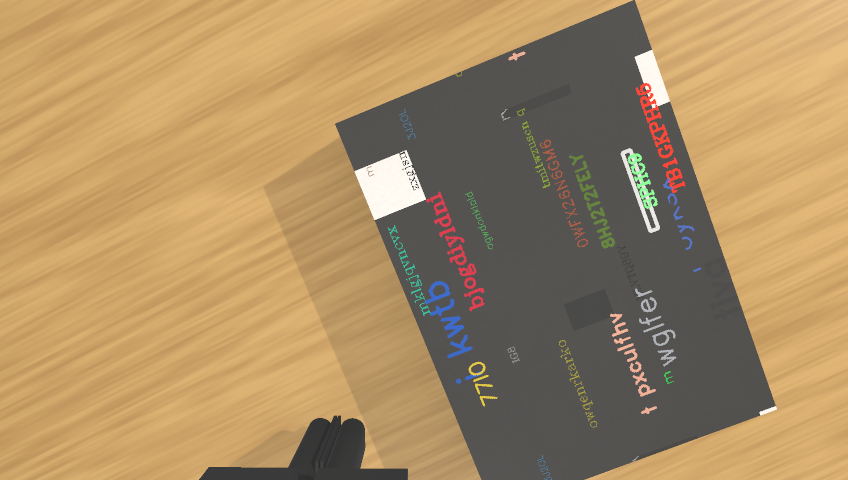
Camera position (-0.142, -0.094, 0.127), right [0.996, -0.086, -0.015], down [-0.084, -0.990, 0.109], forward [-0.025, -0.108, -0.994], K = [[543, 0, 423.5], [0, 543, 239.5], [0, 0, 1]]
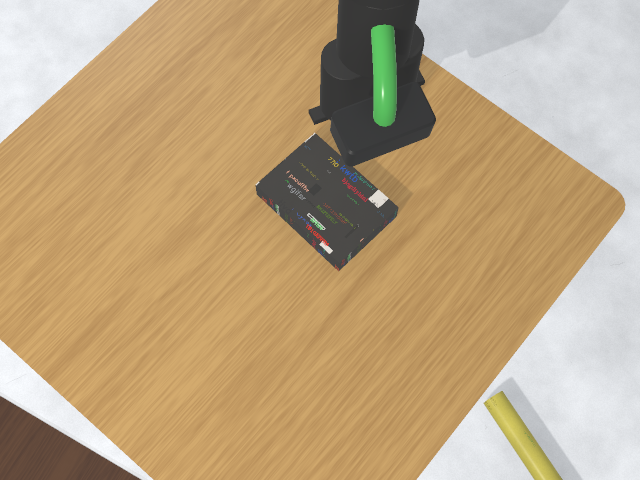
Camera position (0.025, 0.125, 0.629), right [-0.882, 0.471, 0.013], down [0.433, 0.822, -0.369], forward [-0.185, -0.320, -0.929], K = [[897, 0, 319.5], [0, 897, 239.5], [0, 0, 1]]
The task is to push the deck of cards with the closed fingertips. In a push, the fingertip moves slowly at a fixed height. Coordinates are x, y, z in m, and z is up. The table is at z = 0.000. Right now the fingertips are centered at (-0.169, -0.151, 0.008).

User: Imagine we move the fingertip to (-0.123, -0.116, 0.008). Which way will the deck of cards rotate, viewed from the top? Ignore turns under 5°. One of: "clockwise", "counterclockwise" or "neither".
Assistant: neither
